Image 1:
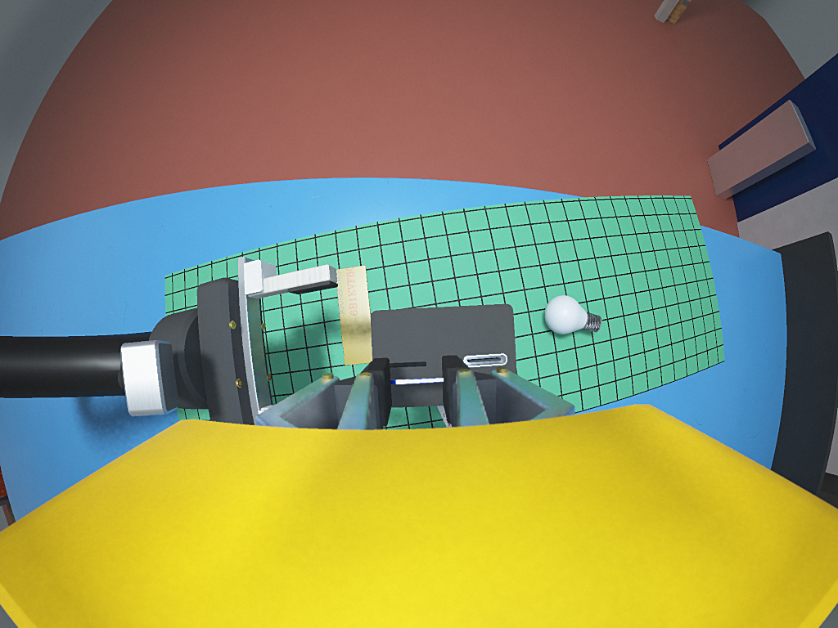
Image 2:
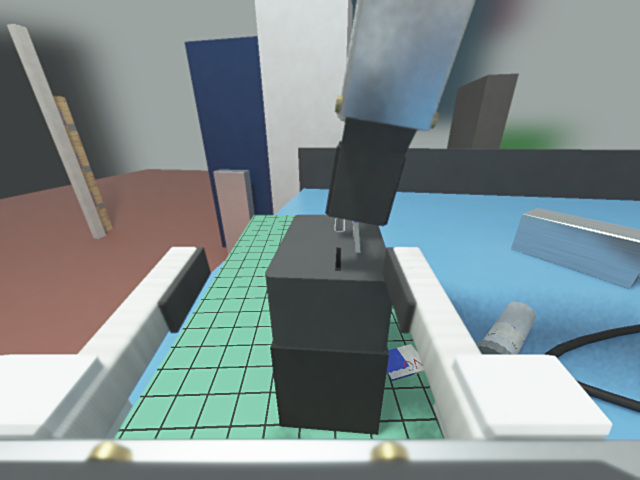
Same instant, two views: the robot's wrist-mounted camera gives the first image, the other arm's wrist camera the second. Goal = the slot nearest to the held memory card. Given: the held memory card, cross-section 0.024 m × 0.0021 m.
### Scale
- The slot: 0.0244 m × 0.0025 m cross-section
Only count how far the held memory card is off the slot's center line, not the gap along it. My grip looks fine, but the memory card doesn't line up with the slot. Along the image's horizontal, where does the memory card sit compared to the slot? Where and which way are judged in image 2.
To the right of it.
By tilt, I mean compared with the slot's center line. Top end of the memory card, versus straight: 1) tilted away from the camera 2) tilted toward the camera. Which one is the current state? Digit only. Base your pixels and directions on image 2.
1
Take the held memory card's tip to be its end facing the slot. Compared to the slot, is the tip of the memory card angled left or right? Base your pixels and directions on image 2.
Right.
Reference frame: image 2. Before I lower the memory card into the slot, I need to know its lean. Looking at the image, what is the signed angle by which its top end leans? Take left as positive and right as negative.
6°
